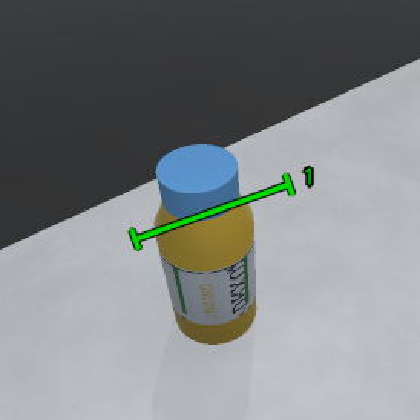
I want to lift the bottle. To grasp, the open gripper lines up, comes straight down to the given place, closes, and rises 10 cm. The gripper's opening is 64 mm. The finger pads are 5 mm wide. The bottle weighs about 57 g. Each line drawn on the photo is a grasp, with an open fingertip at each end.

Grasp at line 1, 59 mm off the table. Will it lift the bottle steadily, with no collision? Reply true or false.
true
